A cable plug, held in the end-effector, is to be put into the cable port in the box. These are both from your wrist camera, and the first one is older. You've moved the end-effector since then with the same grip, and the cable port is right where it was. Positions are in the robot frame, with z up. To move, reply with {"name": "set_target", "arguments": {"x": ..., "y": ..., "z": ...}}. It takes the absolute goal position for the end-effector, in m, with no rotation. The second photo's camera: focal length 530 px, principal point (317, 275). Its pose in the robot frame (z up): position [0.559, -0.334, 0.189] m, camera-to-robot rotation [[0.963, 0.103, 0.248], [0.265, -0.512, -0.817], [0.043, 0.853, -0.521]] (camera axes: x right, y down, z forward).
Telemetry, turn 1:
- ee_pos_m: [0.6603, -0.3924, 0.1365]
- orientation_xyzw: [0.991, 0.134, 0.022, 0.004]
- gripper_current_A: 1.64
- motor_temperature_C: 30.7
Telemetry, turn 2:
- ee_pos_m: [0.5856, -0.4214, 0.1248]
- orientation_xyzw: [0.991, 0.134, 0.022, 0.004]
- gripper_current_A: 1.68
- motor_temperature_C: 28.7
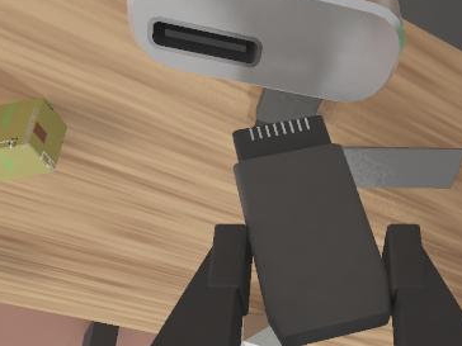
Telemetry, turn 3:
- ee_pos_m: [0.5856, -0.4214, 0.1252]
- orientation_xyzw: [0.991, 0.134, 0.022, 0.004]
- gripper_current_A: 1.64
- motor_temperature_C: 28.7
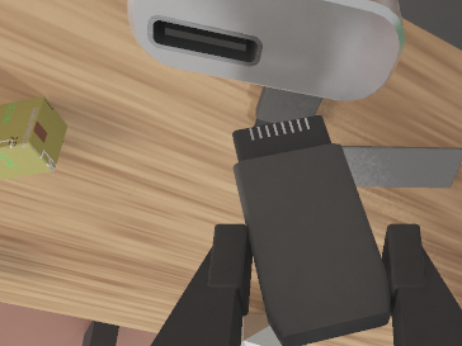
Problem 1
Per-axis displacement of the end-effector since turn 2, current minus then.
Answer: [0.0000, 0.0000, 0.0004]
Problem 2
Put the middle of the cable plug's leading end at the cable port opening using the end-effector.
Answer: {"name": "set_target", "arguments": {"x": 0.5673, "y": -0.4090, "z": 0.1161}}
